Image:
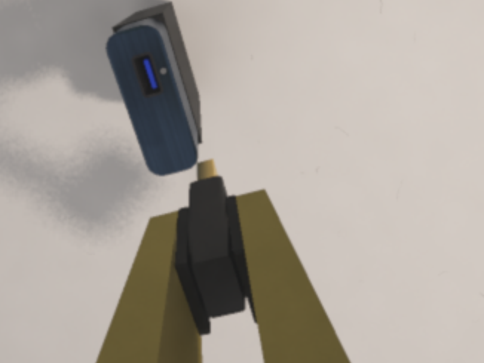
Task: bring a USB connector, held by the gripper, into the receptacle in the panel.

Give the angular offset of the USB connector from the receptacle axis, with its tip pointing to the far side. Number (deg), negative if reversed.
+0.1

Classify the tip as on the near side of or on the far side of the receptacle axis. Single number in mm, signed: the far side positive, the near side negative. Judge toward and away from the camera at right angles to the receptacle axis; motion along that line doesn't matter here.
+18.5

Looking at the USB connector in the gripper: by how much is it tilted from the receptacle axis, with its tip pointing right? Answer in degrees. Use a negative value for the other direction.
+0.3

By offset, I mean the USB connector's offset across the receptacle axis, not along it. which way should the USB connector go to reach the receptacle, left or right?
left

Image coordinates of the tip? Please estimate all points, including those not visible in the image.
[210, 180]

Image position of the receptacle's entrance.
[147, 75]

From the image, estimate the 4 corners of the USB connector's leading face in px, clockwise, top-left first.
[196, 162], [213, 158], [224, 197], [208, 201]

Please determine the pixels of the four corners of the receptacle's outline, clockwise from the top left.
[133, 58], [149, 54], [161, 91], [145, 95]

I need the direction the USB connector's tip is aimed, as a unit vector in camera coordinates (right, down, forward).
[0.00, -0.30, 0.95]

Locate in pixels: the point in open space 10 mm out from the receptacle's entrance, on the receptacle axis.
[143, 83]

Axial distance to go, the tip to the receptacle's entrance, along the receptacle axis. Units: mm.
Unclear from nearly end-on: roughly 29 to 44 mm. A side view would help.

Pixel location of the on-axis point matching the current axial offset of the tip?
[133, 104]

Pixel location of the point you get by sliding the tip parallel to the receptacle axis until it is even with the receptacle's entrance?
[207, 135]

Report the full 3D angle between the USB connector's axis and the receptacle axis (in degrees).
0.3
